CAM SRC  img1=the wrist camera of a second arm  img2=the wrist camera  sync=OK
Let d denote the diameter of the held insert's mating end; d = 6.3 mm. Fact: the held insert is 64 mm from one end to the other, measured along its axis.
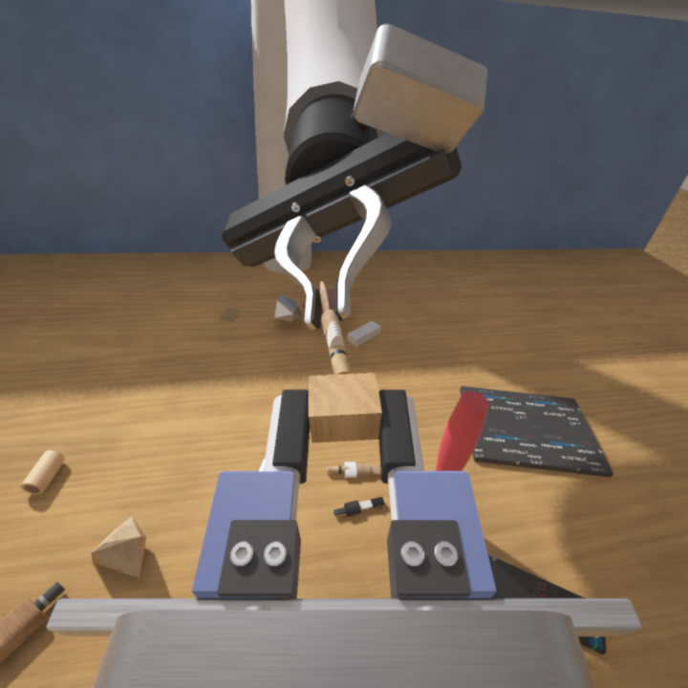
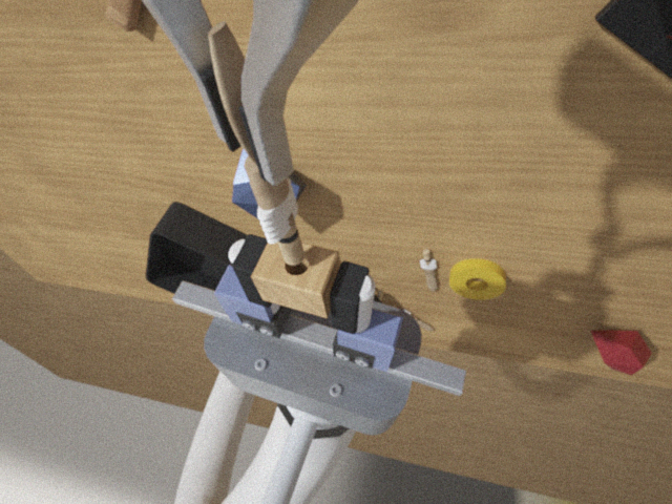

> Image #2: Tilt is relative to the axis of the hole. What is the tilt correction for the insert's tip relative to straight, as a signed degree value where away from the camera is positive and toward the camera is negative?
+9°
